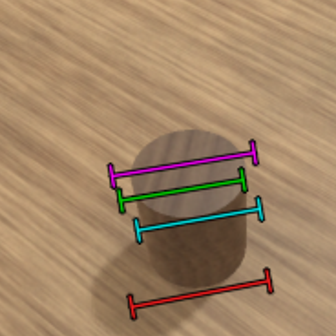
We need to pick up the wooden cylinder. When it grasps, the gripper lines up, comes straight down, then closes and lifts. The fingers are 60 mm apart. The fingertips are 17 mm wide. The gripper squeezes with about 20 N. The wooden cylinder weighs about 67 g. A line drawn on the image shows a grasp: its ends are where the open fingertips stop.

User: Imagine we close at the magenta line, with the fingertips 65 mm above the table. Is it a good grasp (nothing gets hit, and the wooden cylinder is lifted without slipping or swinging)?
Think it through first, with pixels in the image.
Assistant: Open fingertips: (112, 176) and (254, 152)
Way in: clear.
Between the pads: nothing. They close 8 mm short of it.
Answer: No
